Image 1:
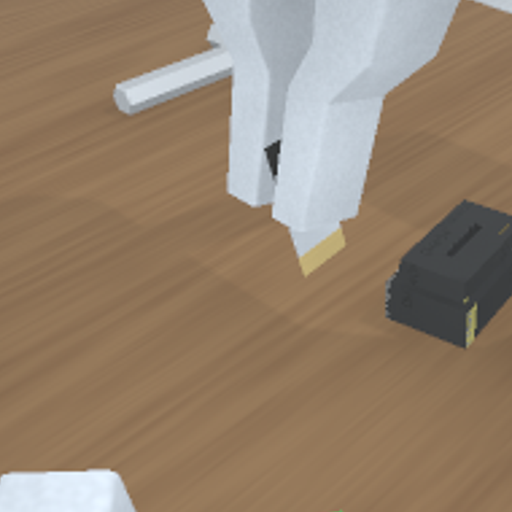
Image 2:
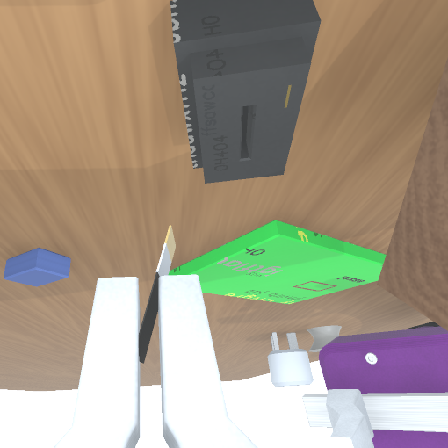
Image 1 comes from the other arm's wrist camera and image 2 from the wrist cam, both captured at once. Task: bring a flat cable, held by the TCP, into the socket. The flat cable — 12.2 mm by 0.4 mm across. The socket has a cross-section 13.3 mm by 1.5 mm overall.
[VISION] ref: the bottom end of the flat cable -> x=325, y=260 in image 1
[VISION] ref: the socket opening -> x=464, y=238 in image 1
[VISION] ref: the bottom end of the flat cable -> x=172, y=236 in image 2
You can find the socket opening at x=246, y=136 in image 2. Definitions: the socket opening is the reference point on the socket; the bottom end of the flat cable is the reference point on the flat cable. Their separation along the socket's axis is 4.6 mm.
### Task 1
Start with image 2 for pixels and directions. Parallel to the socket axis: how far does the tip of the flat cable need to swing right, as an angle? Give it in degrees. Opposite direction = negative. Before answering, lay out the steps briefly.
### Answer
Tip at x=172, y=236
20 mm back along its center line: x=146, y=330
If it were straight, that would be at x=178, y=333
The difference has a component of 31.2 px left
At about 5.12 px/mm, that's 31.2 / 5.12 = 6.1 mm
Its back end leans asin(6.1 / 20) = 18° that way, so its tip points right
Final answer: -18

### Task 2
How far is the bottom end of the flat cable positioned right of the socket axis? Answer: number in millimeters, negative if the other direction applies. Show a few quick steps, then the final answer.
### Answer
Tip at x=172, y=236, socket at x=246, y=136
Gap along the axis ≈ 4.6 mm
Pushed straight in, it lands at x=171, y=217
Its miss has a component of 80.6 px left
Scale that way ≈ 5.22 px/mm
Offset = 80.6 / 5.22 = 15.4 mm
Final answer: -15.4

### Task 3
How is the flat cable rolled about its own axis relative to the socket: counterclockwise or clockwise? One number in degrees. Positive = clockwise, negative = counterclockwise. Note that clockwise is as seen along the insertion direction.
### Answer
3

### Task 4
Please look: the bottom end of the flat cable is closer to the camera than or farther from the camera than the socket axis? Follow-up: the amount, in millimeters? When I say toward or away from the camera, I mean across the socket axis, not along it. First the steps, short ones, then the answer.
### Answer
Image 2: tip at x=172, y=236, socket at x=246, y=136
Image 1: tip at x=325, y=260, socket at x=464, y=238
Let g be the gap along the axis, d the offset away from image 2's camera, and s the offset to the right in image 2
s ≈ -15.4 mm
In image 2 it looks 18.0 mm out along the axis: 0.8 g + 0.59 d + 0.1 s = 18.0
In image 1 it looks -5.7 mm out along the axis: 0.83 g - 0.5 d - 0.26 s = -5.7
Solving: g = 4.5 mm, d = 27.0 mm
Final answer: farther, 27.0 mm

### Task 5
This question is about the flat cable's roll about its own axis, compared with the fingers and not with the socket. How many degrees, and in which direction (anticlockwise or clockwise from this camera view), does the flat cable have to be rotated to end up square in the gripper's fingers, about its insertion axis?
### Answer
8°, clockwise

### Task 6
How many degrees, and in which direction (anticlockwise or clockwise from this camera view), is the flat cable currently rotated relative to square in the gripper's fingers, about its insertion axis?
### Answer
8°, anticlockwise
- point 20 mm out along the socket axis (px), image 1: x=469, y=154
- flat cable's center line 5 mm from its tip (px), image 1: x=318, y=236
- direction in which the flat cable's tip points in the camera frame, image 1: [0.21, 0.89, 0.40]
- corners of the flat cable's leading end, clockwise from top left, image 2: x=169, y=225, x=171, y=225, x=175, y=246, x=174, y=245
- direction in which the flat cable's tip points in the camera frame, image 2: [0.26, -0.85, 0.45]
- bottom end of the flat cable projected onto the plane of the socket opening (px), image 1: x=326, y=280

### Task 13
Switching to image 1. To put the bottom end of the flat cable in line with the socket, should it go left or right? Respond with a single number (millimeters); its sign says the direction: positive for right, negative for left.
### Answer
27.2

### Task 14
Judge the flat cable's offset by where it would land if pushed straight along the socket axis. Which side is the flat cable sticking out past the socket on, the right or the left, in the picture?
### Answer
left
